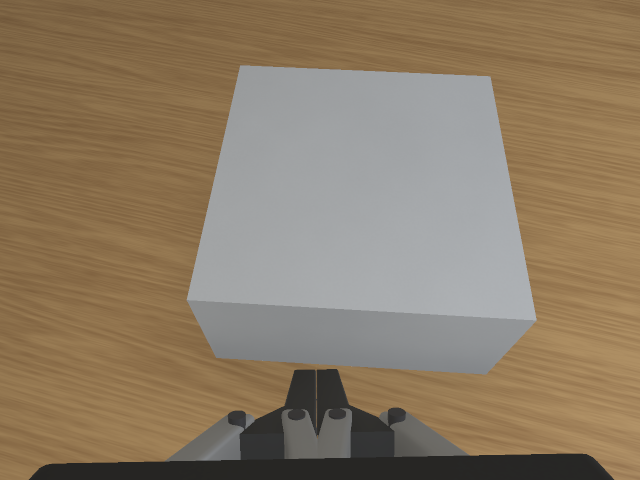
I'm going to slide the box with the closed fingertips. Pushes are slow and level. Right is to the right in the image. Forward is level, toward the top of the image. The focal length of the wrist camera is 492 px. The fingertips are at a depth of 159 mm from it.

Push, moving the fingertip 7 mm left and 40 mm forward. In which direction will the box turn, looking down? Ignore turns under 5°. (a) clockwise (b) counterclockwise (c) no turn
a

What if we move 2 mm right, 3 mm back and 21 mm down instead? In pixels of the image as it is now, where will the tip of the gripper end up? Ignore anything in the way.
(322, 422)

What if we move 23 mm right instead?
(386, 397)

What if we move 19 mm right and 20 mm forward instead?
(372, 337)

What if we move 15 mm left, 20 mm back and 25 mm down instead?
(273, 474)

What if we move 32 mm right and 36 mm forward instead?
(406, 297)

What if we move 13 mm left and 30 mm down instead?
(282, 419)

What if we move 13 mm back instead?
(316, 440)
